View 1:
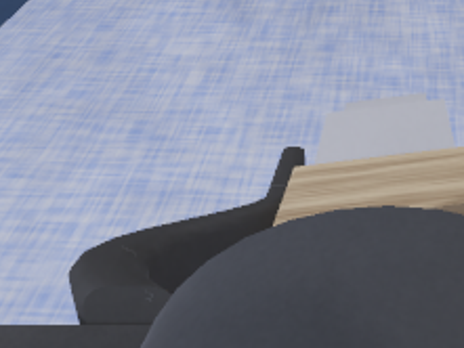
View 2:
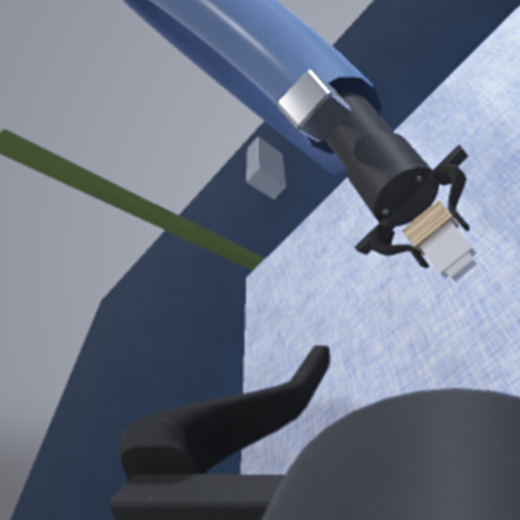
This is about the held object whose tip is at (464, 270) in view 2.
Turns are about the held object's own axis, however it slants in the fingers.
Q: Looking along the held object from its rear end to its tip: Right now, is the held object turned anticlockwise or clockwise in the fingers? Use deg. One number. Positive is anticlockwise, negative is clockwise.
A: 8
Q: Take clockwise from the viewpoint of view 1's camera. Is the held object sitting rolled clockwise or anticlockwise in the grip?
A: anticlockwise
